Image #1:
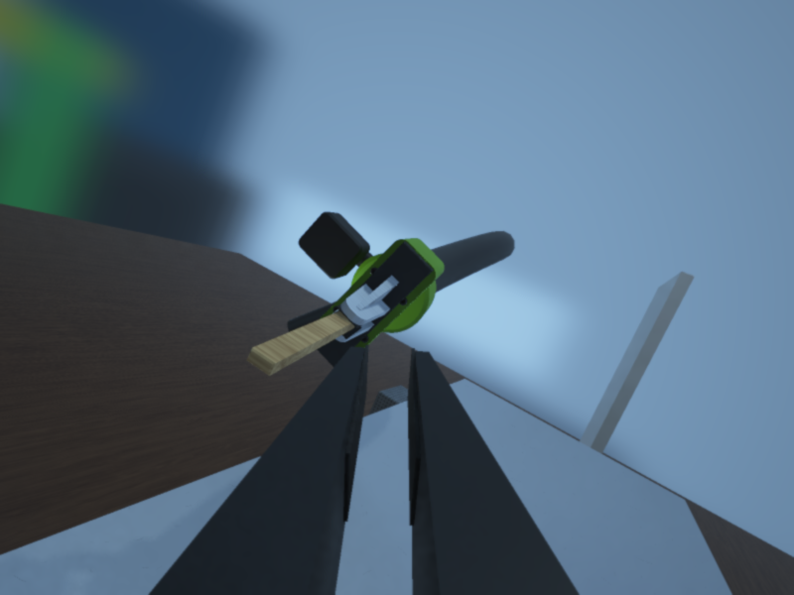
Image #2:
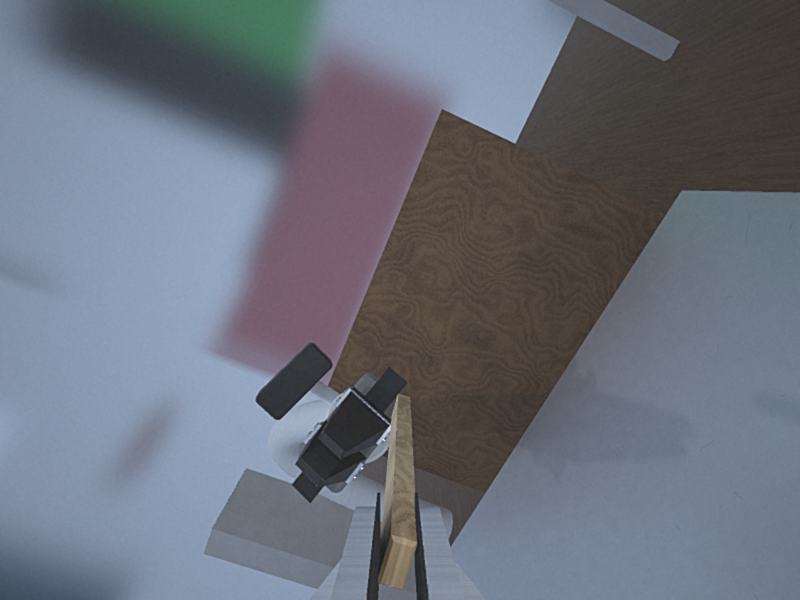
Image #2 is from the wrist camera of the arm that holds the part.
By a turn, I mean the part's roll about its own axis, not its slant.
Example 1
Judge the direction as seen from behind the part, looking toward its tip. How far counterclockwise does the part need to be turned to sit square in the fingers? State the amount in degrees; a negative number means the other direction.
16.0

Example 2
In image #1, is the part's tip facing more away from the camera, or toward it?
toward

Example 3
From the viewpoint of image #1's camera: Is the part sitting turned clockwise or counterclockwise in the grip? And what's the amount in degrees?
counterclockwise, 16.0 degrees

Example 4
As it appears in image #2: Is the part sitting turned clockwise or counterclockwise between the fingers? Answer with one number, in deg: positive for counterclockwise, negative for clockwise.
-16.0
